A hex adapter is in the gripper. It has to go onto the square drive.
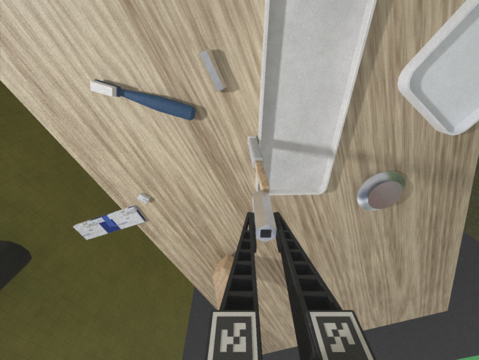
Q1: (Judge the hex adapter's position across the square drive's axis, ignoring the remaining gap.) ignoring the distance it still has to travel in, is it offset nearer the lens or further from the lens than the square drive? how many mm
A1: further from the lens, 4.4 mm
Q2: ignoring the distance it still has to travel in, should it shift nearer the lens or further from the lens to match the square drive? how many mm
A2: nearer the lens, 4.4 mm
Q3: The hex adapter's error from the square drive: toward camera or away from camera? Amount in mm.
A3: Away from camera, 4.4 mm.
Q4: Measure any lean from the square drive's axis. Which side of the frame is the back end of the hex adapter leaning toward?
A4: Left
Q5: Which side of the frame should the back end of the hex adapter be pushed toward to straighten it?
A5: Right
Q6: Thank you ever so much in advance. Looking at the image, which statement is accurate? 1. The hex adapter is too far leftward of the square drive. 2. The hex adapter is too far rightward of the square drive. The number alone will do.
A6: 1
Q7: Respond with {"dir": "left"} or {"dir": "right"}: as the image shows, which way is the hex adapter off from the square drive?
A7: {"dir": "left"}
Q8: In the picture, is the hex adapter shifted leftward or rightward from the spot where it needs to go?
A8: It's shifted leftward.
